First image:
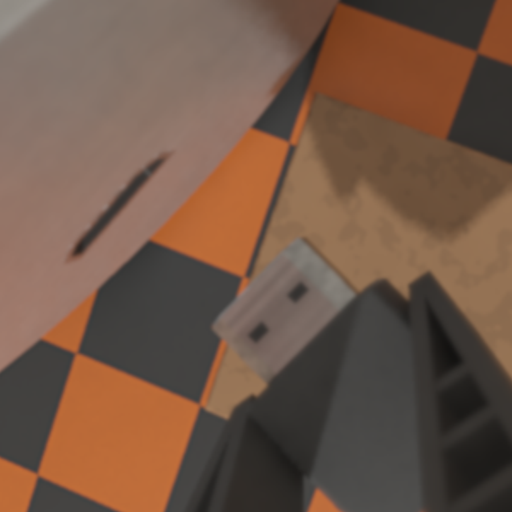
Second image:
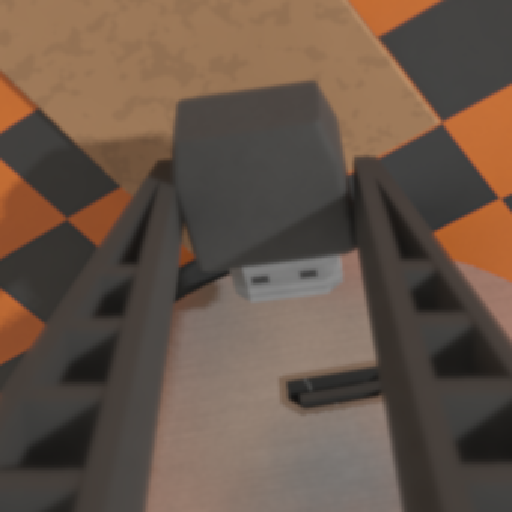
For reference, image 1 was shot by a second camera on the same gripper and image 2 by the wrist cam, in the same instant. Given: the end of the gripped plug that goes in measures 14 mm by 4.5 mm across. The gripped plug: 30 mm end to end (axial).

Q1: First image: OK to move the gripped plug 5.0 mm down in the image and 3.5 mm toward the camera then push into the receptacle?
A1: Not yet. Turn the gripped plug 3 degrees counterclockwise, as seen from its back end. Then make that move, and guide it straight in.
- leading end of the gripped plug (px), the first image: [255, 281]
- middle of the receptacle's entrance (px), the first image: [114, 208]
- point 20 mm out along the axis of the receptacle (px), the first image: [248, 340]
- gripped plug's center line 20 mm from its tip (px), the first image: [385, 414]
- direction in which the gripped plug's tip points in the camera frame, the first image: [-0.70, -0.71, 0.08]
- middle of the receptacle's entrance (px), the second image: [339, 387]
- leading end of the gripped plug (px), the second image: [289, 285]
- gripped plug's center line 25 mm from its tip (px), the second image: [253, 141]
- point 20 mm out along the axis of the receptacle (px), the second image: [314, 287]
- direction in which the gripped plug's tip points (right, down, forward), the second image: [0.19, 0.79, 0.58]
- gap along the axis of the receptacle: 15.8 mm
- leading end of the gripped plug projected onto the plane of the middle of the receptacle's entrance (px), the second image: [310, 363]
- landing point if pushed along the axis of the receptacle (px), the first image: [153, 180]

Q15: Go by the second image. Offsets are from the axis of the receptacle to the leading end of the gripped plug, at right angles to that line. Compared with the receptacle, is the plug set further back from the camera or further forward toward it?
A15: Further back

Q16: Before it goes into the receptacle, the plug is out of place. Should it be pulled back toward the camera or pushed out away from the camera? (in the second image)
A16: Pulled back
